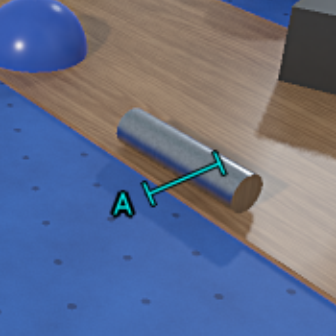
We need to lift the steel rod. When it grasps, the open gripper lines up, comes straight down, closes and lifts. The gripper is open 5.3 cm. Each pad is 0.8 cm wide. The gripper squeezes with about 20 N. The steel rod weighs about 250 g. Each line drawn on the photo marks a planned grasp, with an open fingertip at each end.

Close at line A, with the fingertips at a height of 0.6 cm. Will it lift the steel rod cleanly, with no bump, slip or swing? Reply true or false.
true
